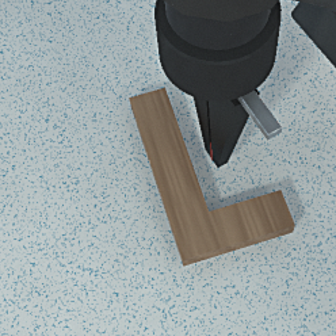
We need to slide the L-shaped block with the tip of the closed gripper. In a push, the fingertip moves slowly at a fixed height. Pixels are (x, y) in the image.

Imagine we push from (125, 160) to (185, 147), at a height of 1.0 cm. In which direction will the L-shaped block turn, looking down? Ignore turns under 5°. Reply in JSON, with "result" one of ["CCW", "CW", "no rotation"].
{"result": "CW"}
